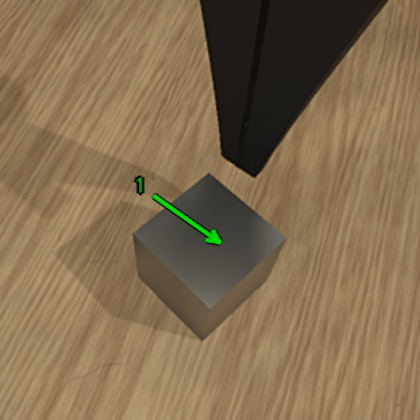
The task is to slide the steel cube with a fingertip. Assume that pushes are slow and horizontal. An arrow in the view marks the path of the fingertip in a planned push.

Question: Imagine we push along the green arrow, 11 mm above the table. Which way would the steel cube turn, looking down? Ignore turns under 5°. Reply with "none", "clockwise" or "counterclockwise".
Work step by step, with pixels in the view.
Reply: The push goes from (154, 196) to (219, 241).
In the view, it goes mostly right.
The center of mass is at (205, 259). Projected to the push's height, it's at (204, 267).
The push's line passes above the center of mass.
Pushing right, above the center of mass, turns it clockwise.
Answer: clockwise
